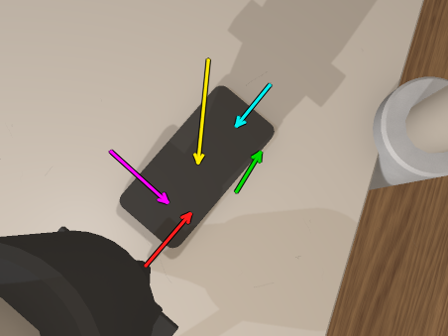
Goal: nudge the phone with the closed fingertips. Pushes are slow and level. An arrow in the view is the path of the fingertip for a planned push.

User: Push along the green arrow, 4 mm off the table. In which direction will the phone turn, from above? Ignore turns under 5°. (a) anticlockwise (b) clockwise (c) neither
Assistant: c
